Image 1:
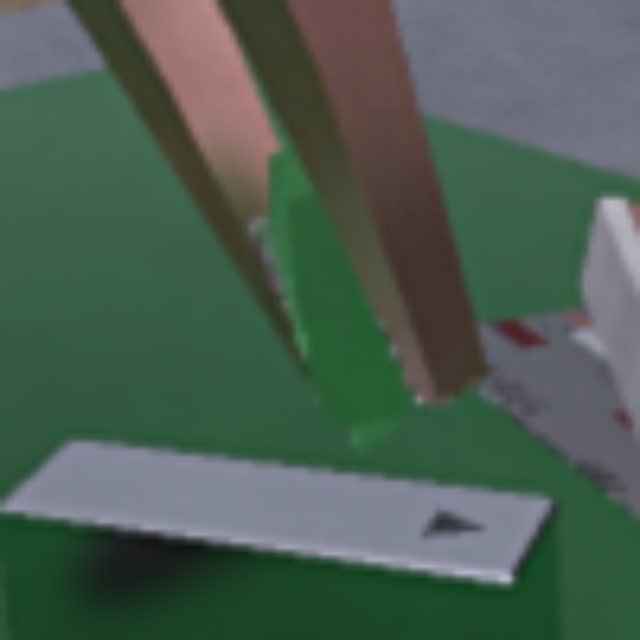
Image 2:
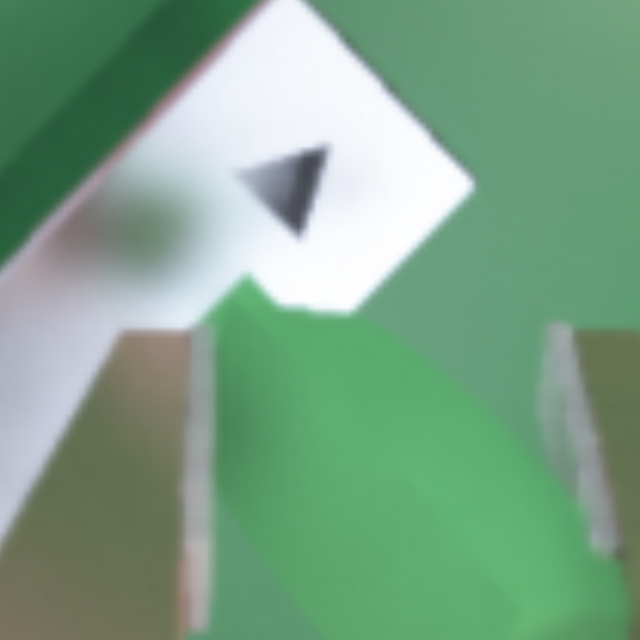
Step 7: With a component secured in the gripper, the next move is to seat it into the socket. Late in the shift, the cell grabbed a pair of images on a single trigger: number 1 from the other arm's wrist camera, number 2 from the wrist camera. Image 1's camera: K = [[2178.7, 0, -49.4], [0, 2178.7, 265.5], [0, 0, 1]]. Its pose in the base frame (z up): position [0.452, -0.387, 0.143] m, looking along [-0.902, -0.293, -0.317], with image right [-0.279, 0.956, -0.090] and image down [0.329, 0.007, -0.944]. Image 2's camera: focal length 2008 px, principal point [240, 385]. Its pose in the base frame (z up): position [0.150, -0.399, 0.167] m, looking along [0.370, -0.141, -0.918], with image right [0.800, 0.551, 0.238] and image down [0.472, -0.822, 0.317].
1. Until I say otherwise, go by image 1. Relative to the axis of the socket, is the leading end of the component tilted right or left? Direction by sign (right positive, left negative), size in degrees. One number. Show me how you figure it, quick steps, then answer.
Leading end at [367, 433]
30 mm back along its center line: [333, 243]
If it were straight, that would be at [360, 203]
The difference has a component of 25.7 px left
At about 8.59 px/mm, that's 25.7 / 8.59 = 3.0 mm
Its rear end leans asin(3.0 / 30) = 6° that way, so its leading end points right
Answer: 6

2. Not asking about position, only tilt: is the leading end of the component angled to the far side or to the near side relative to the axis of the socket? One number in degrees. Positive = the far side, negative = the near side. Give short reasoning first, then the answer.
If it were straight, the component would be seen about 67° from end-on
It's seen about 48° from end-on
Its rear end leans 67 - 48 = 19° to the near side, so its leading end points to the far side
Answer: 19

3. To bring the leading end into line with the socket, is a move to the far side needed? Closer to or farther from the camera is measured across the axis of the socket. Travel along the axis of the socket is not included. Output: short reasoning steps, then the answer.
Image 1: leading end at [367, 433], socket at [449, 525]
Image 2: leading end at [227, 321], socket at [288, 186]
Let g be the gap along the axis, d the offset away from image 1's camera, and s the offset to the right in image 1
s ≈ -9.6 mm
In image 1 it looks 11.3 mm out along the axis: 0.9 g + 0.44 d + 0.01 s = 11.3
In image 2 it looks 3.0 mm out along the axis: 0.34 g - 0.91 d - 0.22 s = 3.0
Solving: g = 11.1 mm, d = 3.2 mm
Answer: no

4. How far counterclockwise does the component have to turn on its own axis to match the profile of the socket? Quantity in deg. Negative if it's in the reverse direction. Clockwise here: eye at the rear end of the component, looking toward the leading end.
-30

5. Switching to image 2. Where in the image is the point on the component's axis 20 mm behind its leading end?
[366, 474]

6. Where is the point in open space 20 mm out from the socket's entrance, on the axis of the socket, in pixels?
[365, 254]

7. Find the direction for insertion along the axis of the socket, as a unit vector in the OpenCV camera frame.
[-0.24, -0.32, 0.92]

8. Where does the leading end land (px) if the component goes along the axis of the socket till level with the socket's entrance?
[194, 280]

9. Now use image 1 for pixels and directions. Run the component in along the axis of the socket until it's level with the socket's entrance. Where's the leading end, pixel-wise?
[370, 514]
